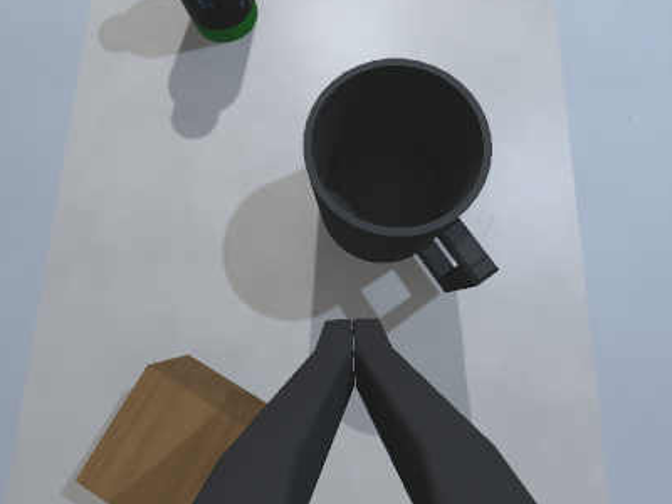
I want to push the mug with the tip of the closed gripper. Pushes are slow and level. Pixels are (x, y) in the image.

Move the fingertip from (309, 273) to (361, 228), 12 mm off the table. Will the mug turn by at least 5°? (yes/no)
no
